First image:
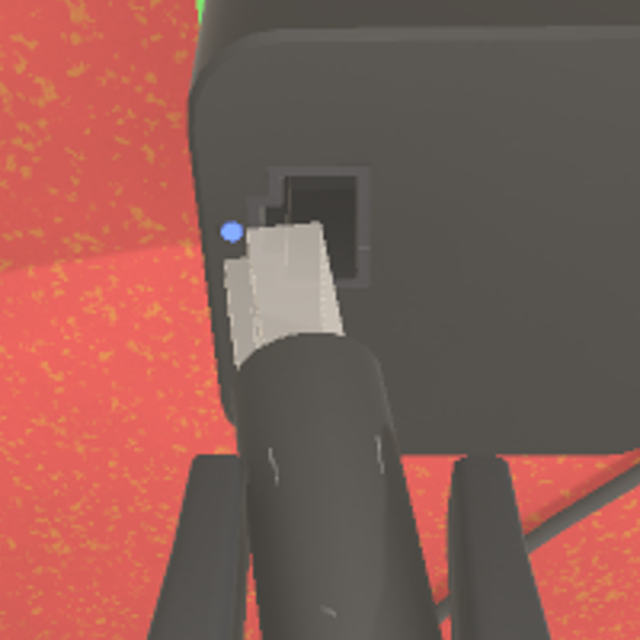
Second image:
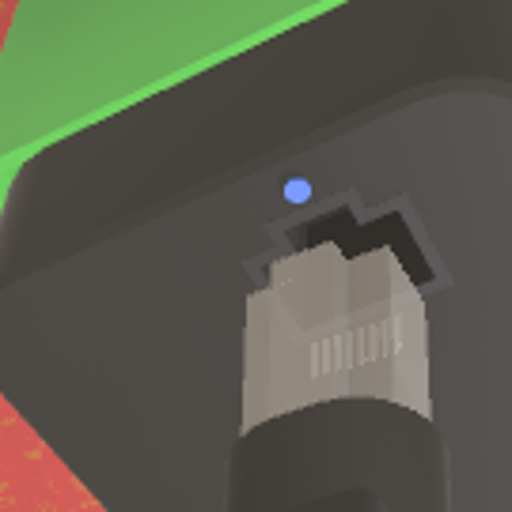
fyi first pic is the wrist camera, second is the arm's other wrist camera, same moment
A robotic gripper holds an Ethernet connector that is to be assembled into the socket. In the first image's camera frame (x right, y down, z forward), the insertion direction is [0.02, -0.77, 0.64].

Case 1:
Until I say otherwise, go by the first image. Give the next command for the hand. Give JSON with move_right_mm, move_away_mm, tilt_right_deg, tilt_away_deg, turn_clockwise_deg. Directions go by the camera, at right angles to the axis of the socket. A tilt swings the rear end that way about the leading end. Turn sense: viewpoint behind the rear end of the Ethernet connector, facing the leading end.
{"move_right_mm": 3.2, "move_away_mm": 0.5, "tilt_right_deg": -9, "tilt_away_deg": -2, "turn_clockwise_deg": -1}
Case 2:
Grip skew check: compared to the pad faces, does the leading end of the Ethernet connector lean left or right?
left
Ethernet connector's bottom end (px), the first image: (284, 273)
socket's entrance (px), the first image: (320, 229)
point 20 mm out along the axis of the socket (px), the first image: (316, 374)
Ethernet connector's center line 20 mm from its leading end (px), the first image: (313, 437)
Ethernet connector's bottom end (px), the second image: (336, 297)
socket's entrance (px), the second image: (348, 272)
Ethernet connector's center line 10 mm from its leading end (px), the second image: (336, 401)
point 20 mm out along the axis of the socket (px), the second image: (344, 443)
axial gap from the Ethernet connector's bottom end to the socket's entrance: 7.4 mm
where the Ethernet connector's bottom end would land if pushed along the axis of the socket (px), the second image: (338, 239)
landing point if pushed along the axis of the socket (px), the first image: (287, 223)
